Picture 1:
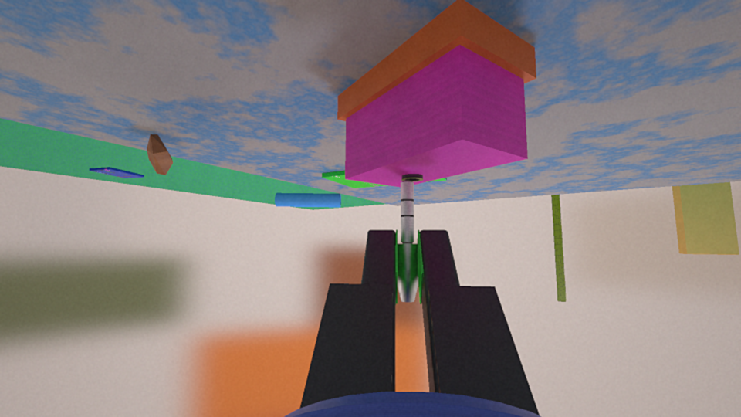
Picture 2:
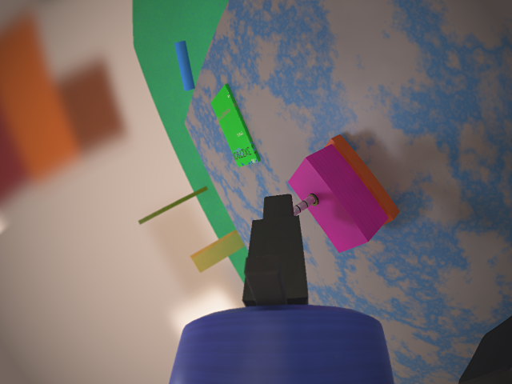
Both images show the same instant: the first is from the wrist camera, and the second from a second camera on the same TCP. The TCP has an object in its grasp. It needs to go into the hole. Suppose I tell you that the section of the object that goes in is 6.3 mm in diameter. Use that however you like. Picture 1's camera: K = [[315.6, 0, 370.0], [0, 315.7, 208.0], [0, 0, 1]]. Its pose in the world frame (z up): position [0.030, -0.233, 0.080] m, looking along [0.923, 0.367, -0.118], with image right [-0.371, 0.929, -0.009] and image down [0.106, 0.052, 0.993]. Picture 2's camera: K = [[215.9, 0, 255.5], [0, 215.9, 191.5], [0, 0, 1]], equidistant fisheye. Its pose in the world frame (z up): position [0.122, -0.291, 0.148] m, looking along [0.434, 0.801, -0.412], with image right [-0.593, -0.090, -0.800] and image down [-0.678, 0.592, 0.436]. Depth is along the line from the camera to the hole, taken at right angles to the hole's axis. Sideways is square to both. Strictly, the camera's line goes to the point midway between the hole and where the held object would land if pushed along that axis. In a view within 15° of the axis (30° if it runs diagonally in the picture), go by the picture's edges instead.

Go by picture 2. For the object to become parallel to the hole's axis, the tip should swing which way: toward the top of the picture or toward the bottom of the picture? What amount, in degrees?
0°
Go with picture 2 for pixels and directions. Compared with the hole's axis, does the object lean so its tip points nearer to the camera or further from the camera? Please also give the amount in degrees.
0°
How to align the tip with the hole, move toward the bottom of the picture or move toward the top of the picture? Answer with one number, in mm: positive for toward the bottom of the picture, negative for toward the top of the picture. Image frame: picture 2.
0.7
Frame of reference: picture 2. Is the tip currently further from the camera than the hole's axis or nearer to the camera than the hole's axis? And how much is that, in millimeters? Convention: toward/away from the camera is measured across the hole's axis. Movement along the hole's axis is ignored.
Nearer, 3.0 mm
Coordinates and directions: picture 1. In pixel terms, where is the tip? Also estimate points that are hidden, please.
(407, 181)
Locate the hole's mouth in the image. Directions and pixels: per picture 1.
(412, 179)
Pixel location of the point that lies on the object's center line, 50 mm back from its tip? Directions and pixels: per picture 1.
(407, 287)
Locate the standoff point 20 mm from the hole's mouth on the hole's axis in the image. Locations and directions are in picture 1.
(412, 220)
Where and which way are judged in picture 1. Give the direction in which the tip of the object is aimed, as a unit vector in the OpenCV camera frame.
[0.01, -0.99, 0.12]
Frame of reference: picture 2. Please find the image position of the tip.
(312, 198)
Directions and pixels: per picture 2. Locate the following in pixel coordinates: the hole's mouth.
(312, 200)
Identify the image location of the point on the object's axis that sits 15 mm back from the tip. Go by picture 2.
(299, 208)
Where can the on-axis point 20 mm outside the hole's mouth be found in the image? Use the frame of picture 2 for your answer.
(294, 212)
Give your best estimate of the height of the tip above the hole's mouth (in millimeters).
1.0 mm
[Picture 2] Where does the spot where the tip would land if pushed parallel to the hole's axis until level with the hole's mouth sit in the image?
(313, 198)
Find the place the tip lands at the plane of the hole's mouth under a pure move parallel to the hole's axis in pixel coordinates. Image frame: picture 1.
(407, 179)
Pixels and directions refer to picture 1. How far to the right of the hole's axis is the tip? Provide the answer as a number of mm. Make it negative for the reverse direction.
-2.6
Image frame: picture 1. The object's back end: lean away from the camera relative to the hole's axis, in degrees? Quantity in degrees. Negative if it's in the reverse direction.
0
